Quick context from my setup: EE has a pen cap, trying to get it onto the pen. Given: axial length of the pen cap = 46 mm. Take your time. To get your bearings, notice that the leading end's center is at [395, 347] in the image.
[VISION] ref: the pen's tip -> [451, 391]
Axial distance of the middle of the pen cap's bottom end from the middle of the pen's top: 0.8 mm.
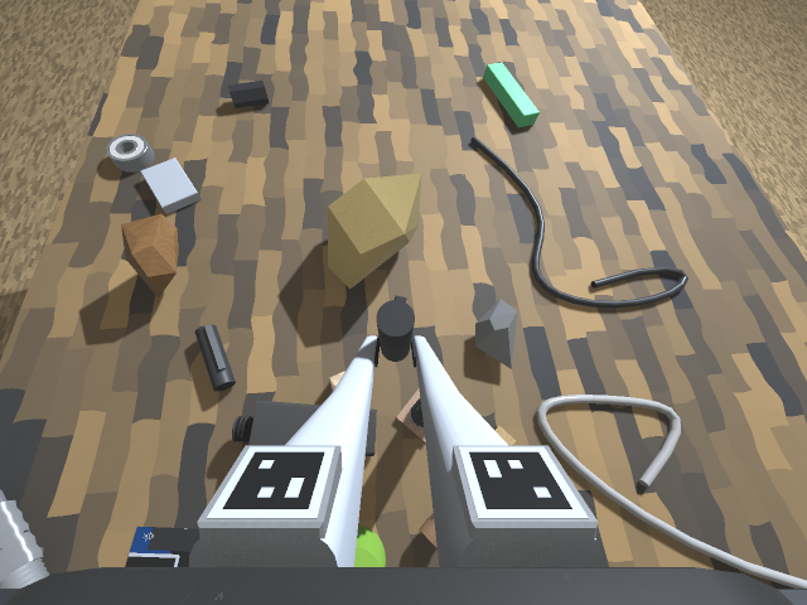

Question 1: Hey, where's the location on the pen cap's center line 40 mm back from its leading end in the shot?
[395, 322]

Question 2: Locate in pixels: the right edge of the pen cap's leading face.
[409, 347]

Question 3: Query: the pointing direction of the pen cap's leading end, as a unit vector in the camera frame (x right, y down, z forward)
[0.00, 0.36, 0.93]

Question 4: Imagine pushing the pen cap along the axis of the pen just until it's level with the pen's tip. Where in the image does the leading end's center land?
[395, 347]

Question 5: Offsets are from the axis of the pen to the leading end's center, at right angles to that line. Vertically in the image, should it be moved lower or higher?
Lower

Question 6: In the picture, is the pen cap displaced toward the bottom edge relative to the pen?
No

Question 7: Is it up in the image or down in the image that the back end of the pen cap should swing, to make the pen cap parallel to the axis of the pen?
up

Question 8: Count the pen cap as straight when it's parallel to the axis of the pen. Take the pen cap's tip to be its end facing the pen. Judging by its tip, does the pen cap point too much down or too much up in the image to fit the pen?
up

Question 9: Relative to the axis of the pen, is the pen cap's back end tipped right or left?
left
